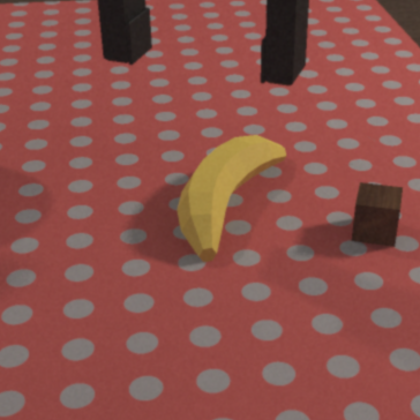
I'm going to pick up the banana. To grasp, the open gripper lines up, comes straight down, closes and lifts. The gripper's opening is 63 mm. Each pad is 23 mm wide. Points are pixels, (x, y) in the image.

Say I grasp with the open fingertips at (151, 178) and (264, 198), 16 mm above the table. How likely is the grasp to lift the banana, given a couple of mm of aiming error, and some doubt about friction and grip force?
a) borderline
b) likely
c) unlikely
a
